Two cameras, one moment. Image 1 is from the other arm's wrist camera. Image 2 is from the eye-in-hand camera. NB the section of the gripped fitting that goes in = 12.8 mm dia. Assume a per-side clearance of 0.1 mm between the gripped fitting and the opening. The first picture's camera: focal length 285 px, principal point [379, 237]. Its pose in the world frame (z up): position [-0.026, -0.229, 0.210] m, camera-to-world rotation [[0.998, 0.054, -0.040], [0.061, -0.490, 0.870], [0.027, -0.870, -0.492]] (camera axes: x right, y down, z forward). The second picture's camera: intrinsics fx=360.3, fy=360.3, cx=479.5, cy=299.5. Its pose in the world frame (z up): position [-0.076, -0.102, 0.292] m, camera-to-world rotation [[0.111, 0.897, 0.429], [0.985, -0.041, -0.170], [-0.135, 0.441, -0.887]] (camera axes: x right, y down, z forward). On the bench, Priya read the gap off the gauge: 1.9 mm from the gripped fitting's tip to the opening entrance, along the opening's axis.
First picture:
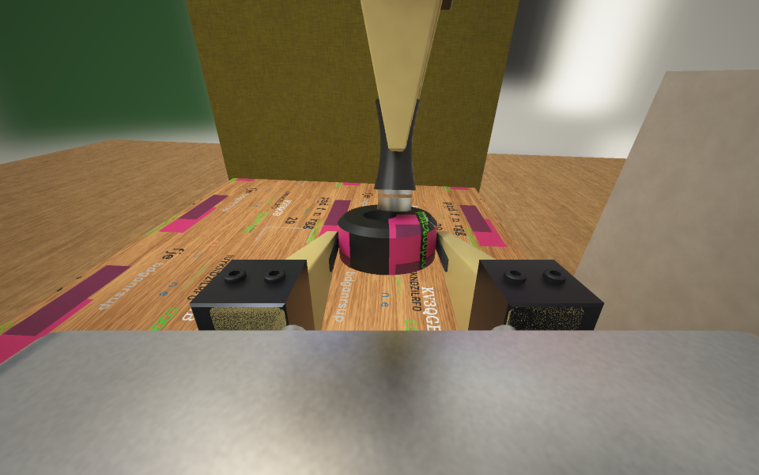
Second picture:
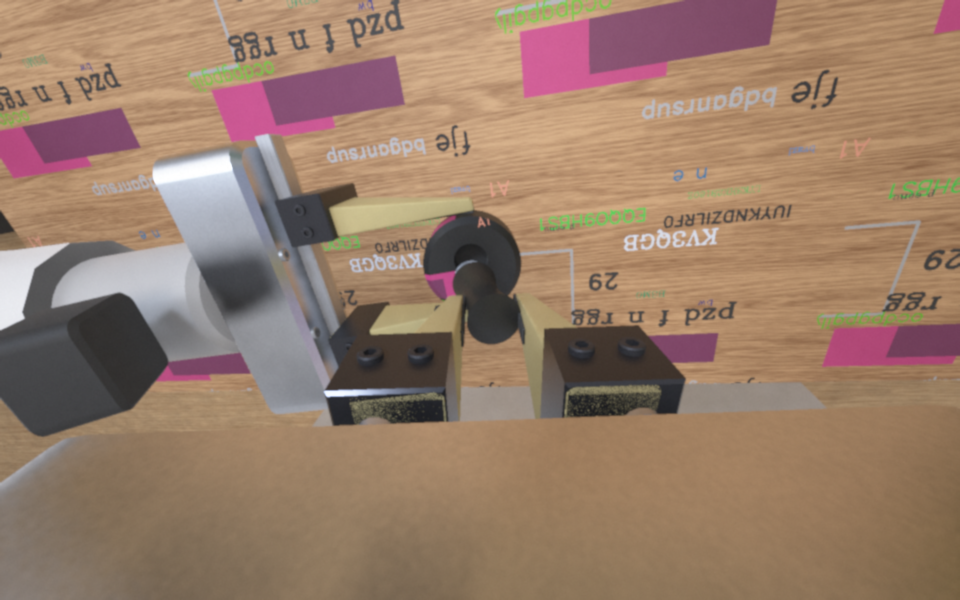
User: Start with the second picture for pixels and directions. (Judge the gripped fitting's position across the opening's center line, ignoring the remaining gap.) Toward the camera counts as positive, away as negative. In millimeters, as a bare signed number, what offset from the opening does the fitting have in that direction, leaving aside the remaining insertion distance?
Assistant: -6
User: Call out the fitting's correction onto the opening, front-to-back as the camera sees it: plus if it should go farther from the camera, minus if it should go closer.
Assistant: -6 mm
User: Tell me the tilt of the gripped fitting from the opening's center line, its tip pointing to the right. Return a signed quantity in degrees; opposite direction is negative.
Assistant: -10.7
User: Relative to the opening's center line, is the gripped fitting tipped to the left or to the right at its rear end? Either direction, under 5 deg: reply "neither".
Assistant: right
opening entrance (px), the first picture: [379, 214]
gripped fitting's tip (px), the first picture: [394, 210]
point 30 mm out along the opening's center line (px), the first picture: [379, 132]
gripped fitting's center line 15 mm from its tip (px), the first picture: [395, 170]
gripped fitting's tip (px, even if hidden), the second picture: [470, 276]
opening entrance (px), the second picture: [470, 260]
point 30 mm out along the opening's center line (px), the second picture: [469, 289]
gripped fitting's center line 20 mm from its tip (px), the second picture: [481, 295]
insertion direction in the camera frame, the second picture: [-0.01, -0.40, 0.92]
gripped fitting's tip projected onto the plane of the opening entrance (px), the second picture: [470, 274]
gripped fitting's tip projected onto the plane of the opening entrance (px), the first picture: [394, 215]
